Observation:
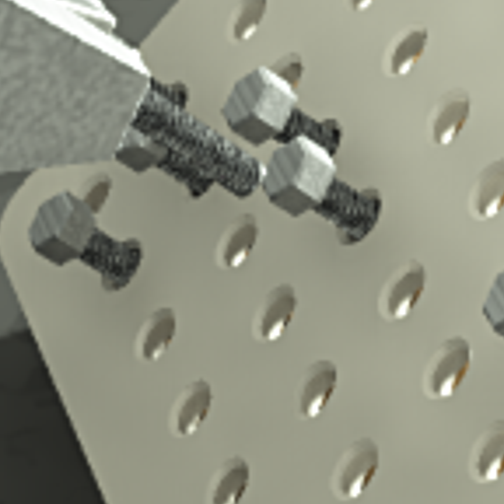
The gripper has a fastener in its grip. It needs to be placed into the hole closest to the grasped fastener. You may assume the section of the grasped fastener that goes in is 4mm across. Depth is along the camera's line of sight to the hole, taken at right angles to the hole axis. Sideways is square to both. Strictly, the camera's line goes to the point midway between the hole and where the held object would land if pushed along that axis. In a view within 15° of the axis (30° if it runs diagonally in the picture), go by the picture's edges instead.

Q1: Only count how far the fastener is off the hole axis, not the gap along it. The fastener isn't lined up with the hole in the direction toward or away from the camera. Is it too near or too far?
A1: Too far
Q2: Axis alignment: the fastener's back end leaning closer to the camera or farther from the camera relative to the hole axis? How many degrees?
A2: farther, 3 deg
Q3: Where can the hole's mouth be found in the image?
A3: (401, 290)
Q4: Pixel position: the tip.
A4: (251, 180)
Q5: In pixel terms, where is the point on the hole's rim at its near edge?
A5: (413, 298)
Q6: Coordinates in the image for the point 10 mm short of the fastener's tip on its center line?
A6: (170, 126)
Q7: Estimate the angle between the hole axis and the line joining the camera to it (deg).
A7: 57 deg
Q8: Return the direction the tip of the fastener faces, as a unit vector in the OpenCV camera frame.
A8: [0.74, 0.44, 0.51]
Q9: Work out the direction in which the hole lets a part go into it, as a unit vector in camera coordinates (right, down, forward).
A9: [0.72, 0.42, 0.55]
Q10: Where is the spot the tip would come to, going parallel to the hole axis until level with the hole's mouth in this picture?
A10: (401, 278)
